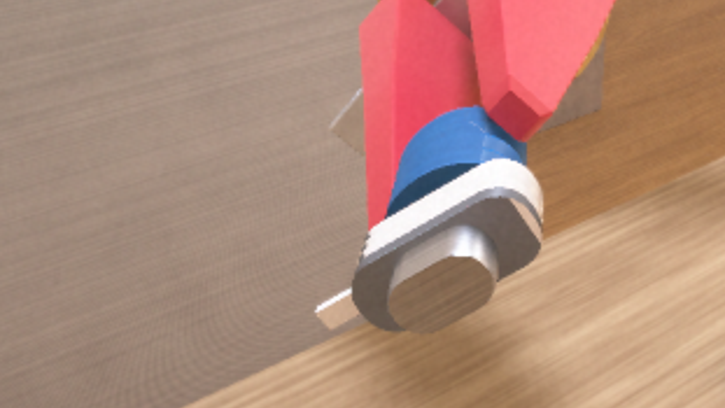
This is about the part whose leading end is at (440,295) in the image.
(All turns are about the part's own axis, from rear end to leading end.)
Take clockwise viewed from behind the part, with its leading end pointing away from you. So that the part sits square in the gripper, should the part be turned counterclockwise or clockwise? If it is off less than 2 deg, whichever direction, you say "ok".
Clockwise
